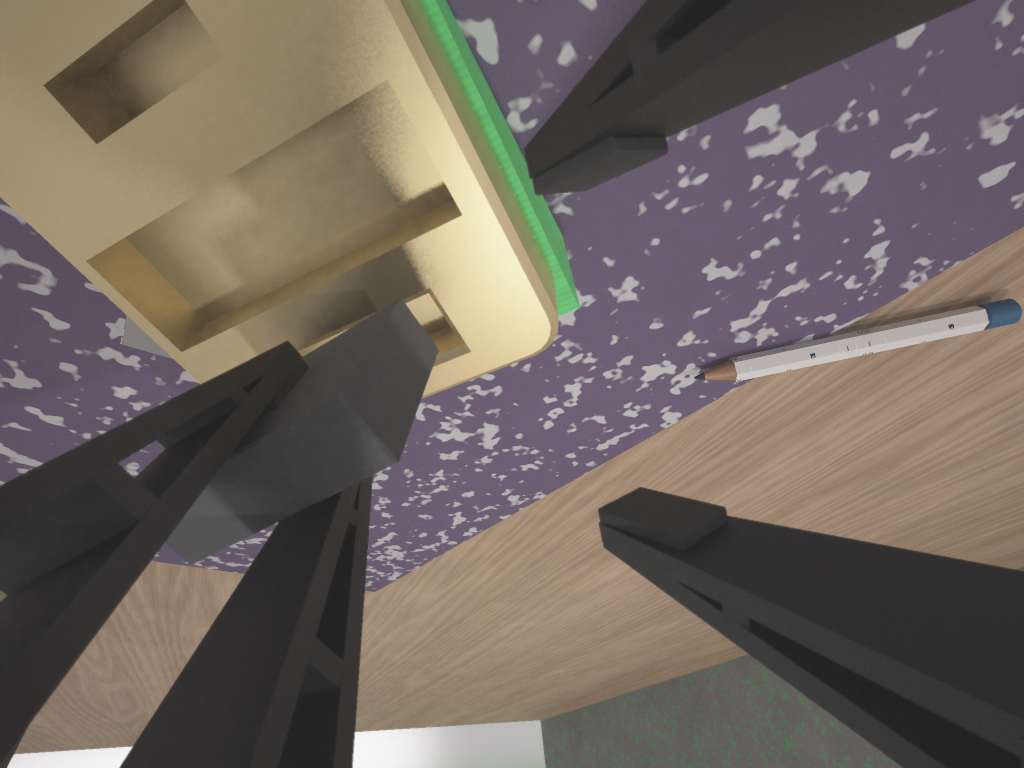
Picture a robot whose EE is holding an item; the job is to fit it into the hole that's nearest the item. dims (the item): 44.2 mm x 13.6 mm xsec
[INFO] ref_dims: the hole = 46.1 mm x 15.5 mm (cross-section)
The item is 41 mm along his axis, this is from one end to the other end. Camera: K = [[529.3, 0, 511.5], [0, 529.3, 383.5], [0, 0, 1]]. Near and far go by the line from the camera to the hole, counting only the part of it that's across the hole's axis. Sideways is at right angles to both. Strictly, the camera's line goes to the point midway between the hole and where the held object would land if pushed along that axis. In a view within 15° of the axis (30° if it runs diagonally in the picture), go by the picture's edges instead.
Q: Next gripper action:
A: Swing the item's tail end 5° right and 8° away from the camera, pivoting on its leading end. Roll it 5° clockwise, as seen from its tail end. Move the item 0.004 m right and 0.003 m away from the camera. Then push it straight in.
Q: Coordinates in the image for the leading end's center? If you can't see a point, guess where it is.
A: (339, 370)
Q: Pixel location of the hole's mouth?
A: (363, 358)
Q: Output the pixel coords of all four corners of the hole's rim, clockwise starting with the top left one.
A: (268, 367), (427, 296), (461, 349), (309, 410)
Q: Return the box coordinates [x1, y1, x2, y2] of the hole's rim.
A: [268, 296, 461, 410]
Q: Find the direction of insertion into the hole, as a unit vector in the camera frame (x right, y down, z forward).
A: [0.02, -0.62, 0.78]
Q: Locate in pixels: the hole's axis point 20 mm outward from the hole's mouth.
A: (340, 413)
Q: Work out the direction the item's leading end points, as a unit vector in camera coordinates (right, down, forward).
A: [0.03, -0.48, 0.88]
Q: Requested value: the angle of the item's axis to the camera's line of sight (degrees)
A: 33
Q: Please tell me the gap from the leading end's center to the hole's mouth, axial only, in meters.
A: 0.011
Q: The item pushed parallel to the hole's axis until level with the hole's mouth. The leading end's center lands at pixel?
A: (352, 343)
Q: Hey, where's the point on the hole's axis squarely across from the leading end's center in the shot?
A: (351, 385)
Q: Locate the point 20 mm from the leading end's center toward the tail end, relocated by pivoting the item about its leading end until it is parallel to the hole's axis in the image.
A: (310, 432)
